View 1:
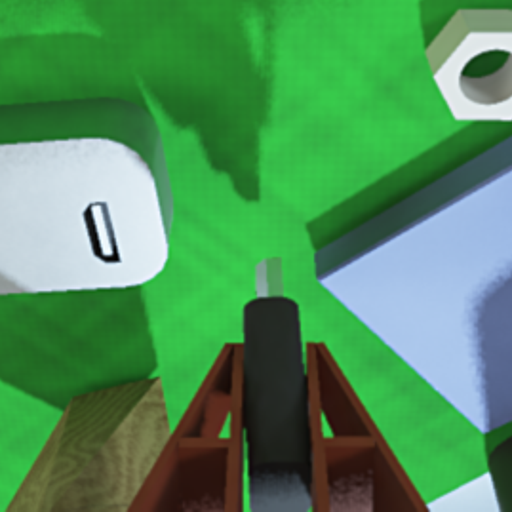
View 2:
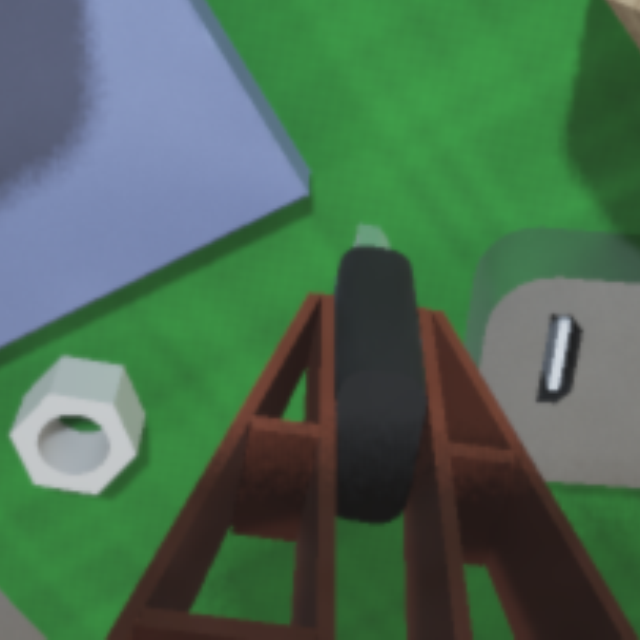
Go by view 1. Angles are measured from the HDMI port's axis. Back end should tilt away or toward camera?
toward

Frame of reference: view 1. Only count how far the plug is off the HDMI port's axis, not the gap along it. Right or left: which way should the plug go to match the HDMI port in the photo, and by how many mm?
Left, 30 mm

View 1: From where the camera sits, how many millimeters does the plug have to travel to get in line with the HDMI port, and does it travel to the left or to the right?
30 mm, to the left

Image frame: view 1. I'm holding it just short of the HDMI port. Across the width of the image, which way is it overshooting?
To the right.

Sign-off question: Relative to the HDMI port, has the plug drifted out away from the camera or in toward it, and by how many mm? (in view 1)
Out away from the camera, 6 mm

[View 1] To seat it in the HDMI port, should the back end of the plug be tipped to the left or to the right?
left

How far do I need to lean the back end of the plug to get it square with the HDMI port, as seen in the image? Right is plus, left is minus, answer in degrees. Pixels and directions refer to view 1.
-3°

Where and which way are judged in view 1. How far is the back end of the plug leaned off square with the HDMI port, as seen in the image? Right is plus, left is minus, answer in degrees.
3°

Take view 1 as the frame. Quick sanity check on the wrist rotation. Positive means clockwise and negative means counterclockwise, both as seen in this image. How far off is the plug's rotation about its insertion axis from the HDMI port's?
4°
